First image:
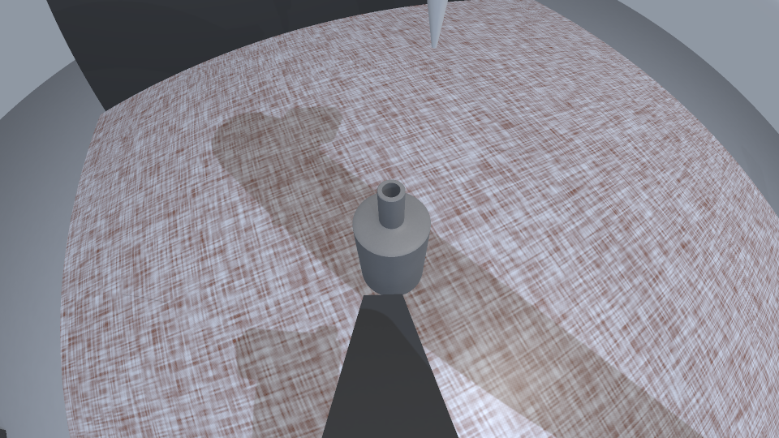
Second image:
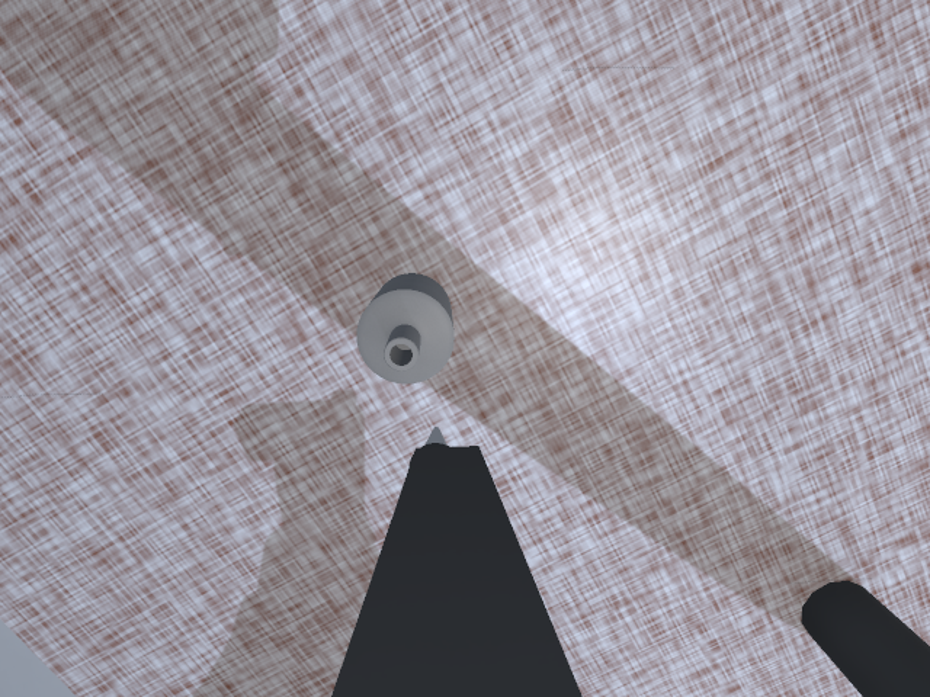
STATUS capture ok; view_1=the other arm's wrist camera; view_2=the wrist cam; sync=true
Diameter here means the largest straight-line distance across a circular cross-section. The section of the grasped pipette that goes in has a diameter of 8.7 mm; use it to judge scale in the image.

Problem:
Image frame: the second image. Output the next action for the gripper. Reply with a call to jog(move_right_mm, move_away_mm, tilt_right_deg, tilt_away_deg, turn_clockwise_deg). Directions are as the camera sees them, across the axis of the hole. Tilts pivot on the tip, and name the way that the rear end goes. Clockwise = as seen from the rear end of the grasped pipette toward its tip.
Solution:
jog(-14.7, 3.3, 1, 5, 0)
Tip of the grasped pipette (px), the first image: (434, 47)
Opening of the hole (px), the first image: (391, 190)
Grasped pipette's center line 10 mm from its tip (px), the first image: (436, 20)
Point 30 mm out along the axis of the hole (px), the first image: (390, 147)
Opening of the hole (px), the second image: (401, 354)
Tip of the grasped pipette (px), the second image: (436, 429)
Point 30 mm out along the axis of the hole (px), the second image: (395, 377)
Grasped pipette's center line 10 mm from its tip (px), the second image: (436, 442)
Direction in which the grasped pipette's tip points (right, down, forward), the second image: [-0.05, -0.17, 0.98]
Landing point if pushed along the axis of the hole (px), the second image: (437, 352)
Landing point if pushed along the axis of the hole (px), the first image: (421, 189)

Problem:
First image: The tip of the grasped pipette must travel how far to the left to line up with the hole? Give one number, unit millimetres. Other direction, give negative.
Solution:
15.1

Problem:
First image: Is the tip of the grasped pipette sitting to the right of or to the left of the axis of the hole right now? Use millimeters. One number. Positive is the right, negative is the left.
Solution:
15.1
